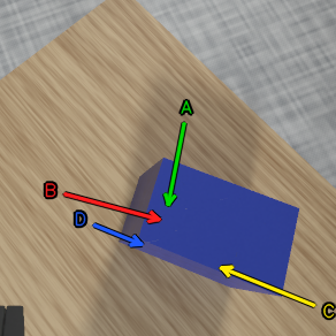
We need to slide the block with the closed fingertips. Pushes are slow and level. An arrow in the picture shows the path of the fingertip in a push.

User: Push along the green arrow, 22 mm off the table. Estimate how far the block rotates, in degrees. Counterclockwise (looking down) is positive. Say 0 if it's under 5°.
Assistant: 37
